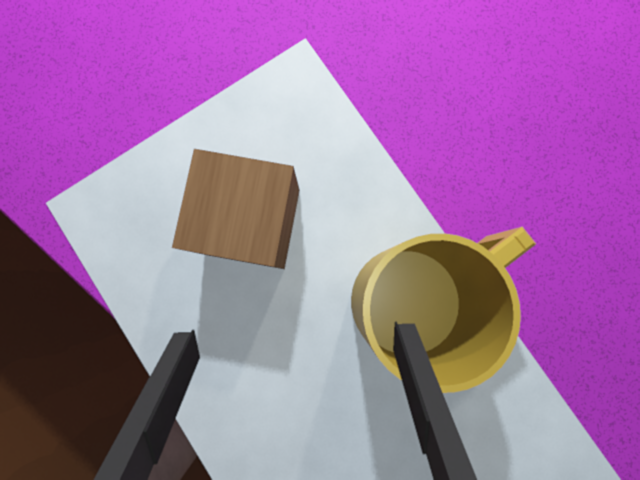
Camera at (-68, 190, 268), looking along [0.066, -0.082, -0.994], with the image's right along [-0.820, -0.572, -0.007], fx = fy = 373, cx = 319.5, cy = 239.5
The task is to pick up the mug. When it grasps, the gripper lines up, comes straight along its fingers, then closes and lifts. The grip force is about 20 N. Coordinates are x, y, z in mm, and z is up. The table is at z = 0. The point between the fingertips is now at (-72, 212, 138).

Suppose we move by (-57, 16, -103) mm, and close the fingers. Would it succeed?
No
